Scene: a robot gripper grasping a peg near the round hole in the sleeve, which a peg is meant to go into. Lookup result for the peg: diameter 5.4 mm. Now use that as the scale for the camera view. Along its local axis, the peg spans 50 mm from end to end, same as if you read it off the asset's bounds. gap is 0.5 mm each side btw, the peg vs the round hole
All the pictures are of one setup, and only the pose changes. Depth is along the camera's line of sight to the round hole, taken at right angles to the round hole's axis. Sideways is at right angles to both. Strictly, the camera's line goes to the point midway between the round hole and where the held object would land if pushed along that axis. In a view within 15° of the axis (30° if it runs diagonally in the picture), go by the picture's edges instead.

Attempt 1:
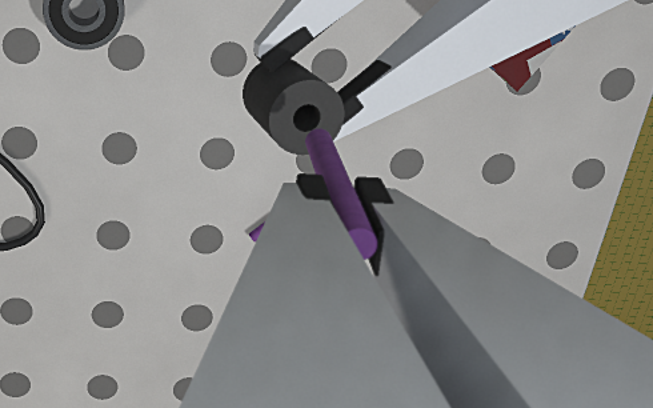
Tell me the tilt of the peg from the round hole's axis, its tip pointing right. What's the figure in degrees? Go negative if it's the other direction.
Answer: 13
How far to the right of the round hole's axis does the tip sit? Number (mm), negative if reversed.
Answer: -1.7
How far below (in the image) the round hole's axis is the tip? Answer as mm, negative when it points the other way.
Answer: 1.1
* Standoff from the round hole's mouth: 12.3 mm

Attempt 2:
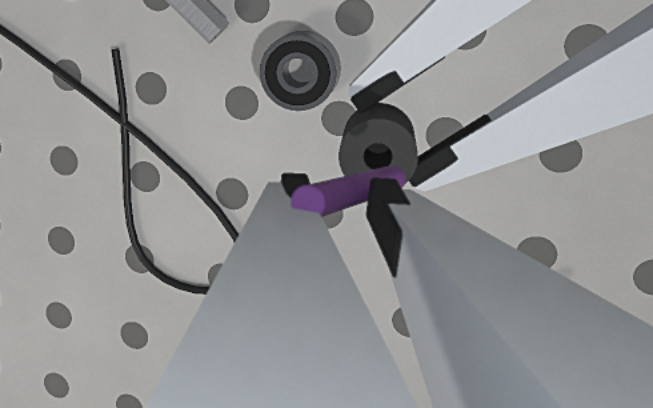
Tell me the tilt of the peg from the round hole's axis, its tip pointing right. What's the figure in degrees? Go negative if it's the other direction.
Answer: 16
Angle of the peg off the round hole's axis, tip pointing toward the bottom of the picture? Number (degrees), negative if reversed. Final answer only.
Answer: 8
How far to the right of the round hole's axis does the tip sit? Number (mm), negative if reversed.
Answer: 3.2
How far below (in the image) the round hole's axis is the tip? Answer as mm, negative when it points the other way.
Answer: 0.5
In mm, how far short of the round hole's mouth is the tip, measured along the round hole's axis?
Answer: Can't tell exactly when looking along the axis: probably 12 to 32 mm. A look from the side would settle it.

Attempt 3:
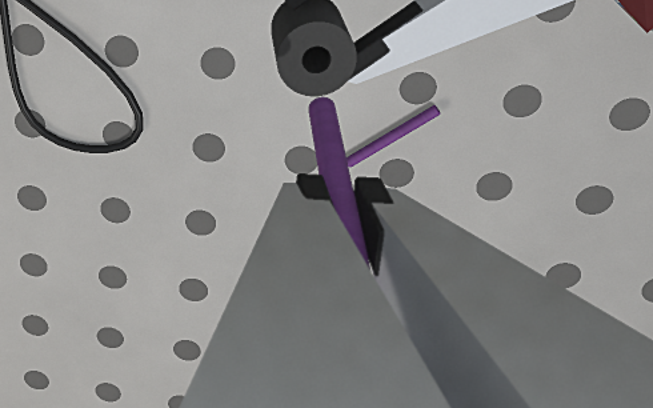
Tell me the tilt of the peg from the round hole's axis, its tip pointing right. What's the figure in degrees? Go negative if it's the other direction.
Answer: 3
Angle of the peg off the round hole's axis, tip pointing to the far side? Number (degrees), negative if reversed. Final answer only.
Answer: -8
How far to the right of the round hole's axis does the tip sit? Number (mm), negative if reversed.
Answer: -1.8
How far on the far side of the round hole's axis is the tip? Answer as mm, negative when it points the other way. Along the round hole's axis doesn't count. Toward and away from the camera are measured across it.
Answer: 3.6
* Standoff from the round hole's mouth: 17.3 mm

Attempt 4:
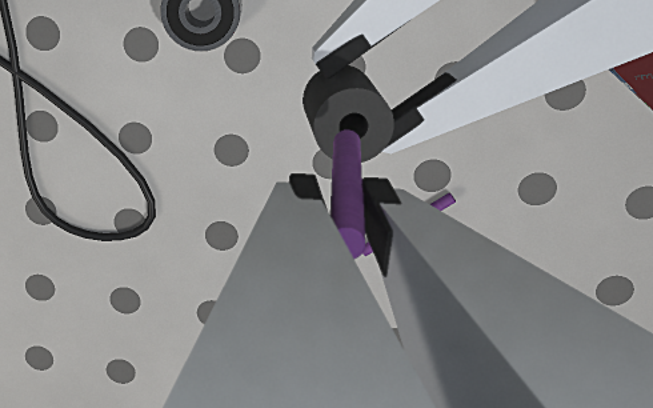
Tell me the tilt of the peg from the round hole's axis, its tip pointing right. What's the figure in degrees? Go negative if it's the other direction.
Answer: 8
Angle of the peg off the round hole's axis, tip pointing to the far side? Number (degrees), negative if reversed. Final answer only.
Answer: 4
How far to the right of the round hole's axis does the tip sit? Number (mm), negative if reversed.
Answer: -2.7
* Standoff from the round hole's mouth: 10.6 mm

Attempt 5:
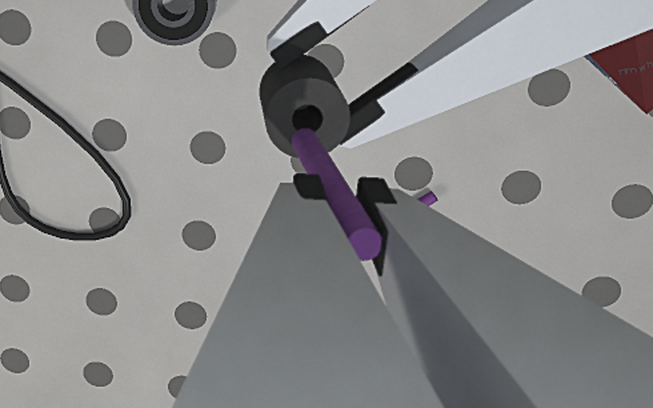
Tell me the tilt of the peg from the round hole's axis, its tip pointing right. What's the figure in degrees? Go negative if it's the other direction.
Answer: -4
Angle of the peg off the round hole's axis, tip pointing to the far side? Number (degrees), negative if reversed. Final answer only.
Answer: -2
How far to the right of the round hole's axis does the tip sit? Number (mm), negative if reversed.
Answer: -2.0
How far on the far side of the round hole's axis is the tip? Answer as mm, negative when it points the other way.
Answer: 4.0
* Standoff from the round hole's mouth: 0.3 mm

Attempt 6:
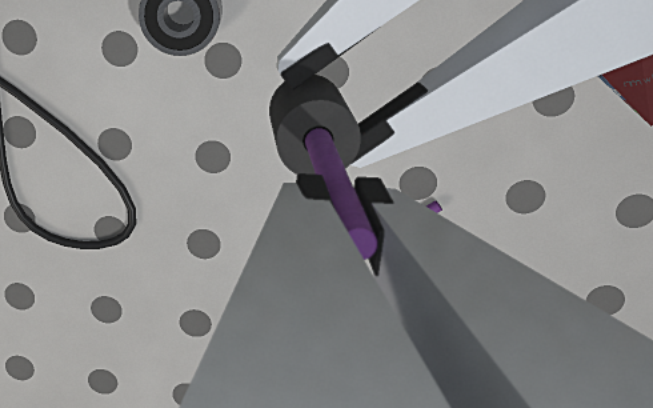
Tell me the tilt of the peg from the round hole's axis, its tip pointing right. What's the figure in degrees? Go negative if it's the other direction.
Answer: 0
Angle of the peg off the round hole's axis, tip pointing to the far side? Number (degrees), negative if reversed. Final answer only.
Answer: 0
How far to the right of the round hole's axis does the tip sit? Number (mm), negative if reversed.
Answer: 0.0
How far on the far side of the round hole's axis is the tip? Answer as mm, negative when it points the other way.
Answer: 0.0
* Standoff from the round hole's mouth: 0.2 mm

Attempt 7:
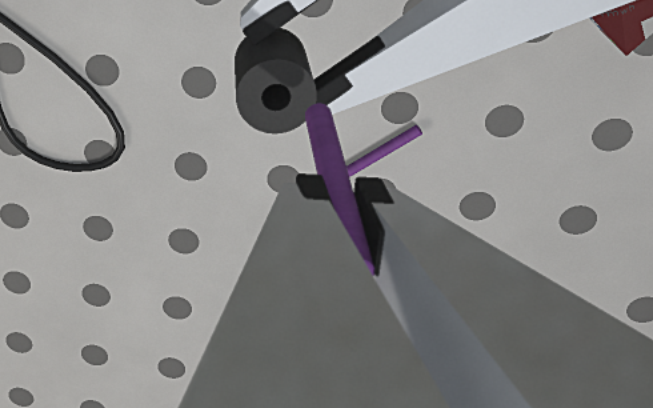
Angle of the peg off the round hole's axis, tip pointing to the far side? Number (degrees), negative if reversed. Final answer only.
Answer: -6
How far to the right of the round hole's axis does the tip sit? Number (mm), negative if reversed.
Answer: 7.7
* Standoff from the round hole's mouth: 10.4 mm

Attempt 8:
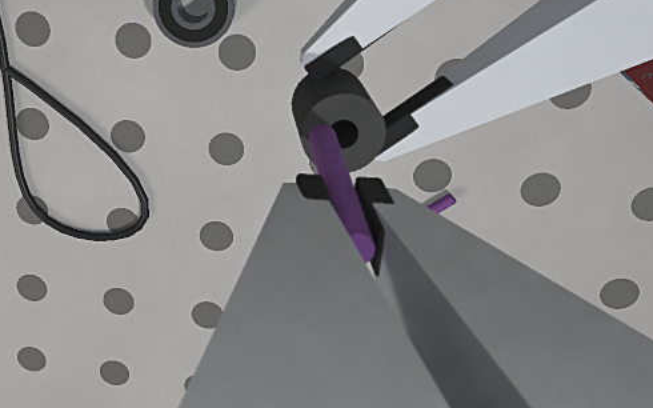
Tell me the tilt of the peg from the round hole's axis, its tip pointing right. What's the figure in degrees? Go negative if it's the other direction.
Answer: 1
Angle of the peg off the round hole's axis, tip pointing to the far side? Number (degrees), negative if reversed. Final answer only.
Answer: -1
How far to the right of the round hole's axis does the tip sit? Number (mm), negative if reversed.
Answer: -4.0
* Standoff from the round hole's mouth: 0.2 mm
